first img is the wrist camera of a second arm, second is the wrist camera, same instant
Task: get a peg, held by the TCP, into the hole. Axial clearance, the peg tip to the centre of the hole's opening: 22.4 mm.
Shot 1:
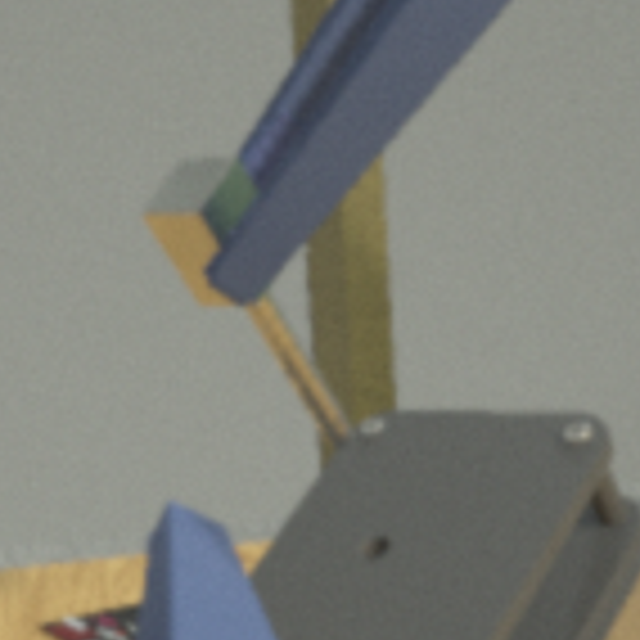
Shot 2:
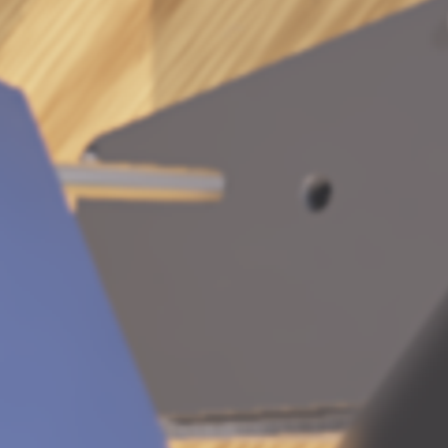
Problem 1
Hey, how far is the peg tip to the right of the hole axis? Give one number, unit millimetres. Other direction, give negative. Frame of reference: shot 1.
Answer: 4.4
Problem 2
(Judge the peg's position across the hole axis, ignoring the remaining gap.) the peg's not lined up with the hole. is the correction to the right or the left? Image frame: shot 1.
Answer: to the left
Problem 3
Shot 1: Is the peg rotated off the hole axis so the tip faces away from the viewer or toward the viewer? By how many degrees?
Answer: Away, 7.3 degrees
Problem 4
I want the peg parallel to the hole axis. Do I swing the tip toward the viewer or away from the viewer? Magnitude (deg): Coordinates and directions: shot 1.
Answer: Toward, 7.3 degrees
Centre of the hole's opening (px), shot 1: [374, 548]
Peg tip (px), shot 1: [342, 440]
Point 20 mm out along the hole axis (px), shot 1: [323, 463]
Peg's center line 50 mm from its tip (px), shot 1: [190, 188]
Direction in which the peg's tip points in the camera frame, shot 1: [0.48, 0.56, 0.67]
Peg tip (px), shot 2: [217, 187]
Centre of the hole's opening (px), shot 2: [316, 192]
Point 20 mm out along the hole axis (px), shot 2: [214, 171]
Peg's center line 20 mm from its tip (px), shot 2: [91, 179]
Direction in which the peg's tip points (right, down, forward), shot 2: [0.89, 0.06, 0.46]
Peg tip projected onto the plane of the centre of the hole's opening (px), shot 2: [333, 210]
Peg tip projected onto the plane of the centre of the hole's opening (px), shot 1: [398, 536]
